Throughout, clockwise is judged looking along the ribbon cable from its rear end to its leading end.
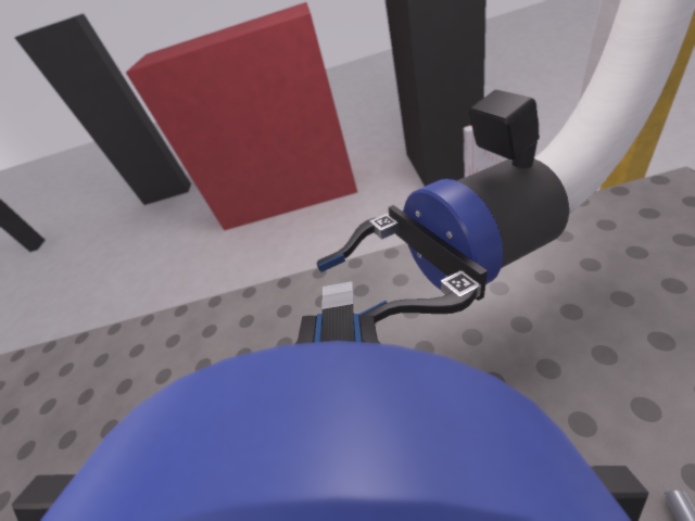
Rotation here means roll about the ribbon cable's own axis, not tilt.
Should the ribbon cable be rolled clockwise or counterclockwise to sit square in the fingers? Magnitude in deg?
18.8° clockwise
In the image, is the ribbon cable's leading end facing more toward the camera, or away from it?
Away
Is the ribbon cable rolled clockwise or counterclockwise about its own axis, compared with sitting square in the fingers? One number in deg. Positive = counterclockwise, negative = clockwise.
18.8
